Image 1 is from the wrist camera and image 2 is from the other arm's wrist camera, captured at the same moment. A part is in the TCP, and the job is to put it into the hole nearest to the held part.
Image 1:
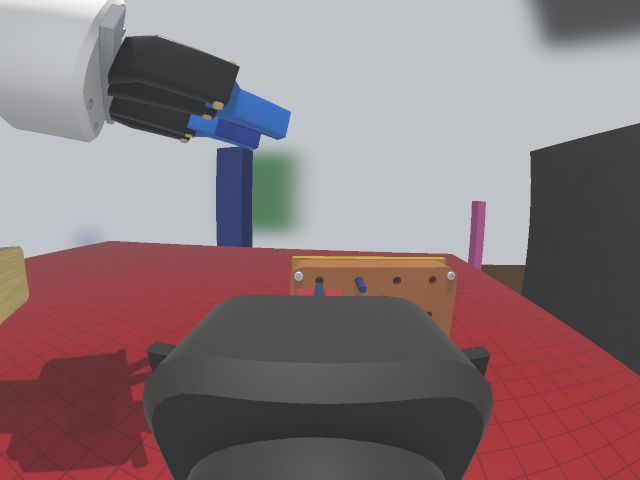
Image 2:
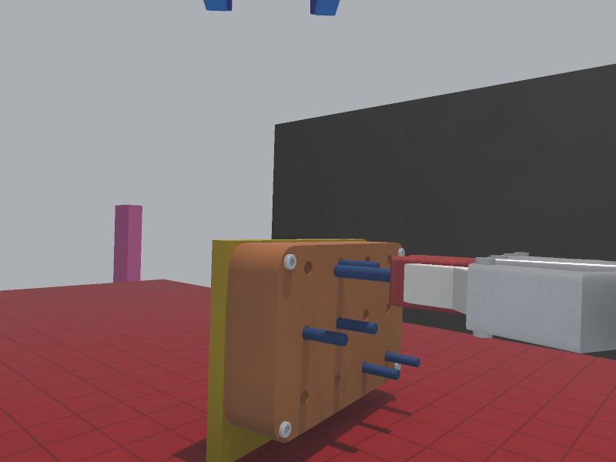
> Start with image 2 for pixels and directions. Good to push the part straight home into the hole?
Yes. It's lined up and straight, so guide it straight in.
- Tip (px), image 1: (319, 286)
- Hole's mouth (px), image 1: (319, 280)
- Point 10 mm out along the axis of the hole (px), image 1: (319, 285)
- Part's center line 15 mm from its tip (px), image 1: (319, 295)
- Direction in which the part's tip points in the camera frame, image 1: [0.00, -0.13, 0.99]
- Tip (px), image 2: (336, 270)
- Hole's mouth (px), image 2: (308, 268)
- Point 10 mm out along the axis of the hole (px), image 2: (331, 270)
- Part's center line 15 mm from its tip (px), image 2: (375, 274)
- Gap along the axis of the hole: 11.8 mm
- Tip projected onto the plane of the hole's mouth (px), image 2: (308, 268)
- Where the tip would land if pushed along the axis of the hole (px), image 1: (319, 281)
